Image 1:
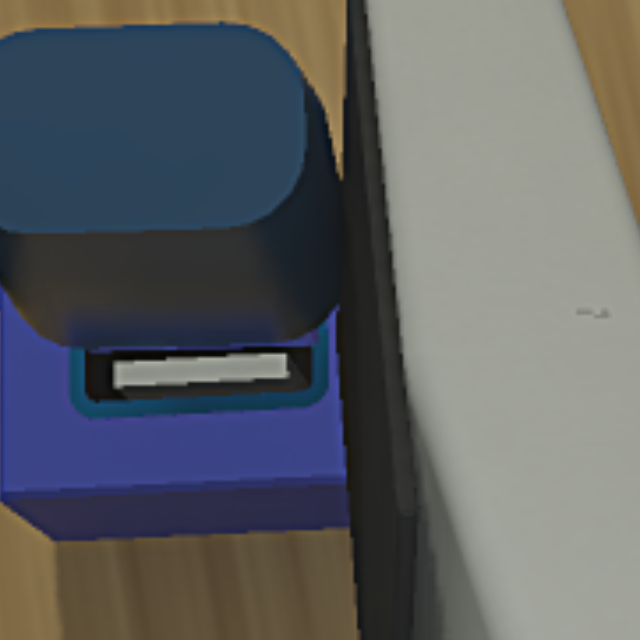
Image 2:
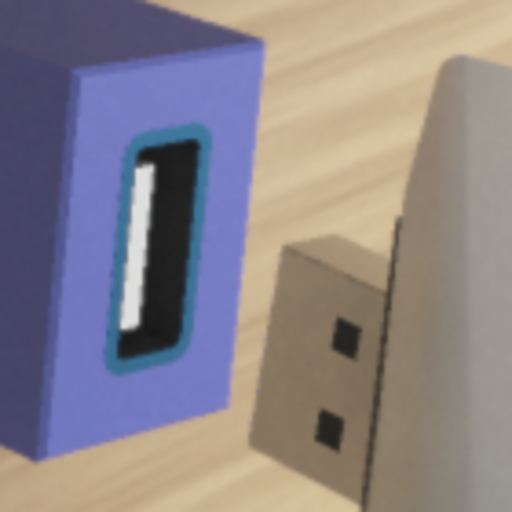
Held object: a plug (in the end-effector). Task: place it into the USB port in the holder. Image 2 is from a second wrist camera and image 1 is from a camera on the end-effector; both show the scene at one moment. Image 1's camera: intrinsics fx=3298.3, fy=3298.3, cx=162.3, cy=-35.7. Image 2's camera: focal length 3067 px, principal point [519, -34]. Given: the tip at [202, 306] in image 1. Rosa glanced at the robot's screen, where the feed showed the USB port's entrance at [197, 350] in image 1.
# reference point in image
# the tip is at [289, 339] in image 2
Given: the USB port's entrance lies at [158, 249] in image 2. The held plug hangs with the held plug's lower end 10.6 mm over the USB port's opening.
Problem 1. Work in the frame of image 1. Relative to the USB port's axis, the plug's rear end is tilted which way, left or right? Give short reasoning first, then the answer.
Tip at [202, 306]
30 mm back along its center line: [135, 144]
If it were straight, that would be at [86, 154]
The difference has a component of 48.8 px right
At about 22.73 px/mm, that's 48.8 / 22.73 = 2.1 mm
Its rear end leans asin(2.1 / 30) = 4° that way, so its tip points left
So: right
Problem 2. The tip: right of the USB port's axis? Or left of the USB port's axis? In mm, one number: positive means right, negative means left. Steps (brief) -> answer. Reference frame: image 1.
Tip at [202, 306], USB port at [197, 350]
Gap along the axis ≈ 10.6 mm
Pushed straight in, it lands at [235, 349]
Its miss has a component of 37.8 px right
Scale that way ≈ 18.03 px/mm
Offset = 37.8 / 18.03 = 2.1 mm
So: +2.1
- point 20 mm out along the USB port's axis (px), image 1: [128, 266]
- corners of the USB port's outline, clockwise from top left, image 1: [84, 311], [310, 298], [313, 390], [85, 403]
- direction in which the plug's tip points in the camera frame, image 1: [0.11, 0.33, 0.94]
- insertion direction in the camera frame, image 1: [0.18, 0.32, 0.93]
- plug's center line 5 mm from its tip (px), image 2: [356, 372]
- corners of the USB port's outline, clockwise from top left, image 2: [135, 148], [200, 136], [180, 346], [115, 362]
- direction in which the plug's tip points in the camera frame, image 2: [-0.76, -0.29, 0.58]
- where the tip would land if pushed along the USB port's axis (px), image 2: [154, 284]
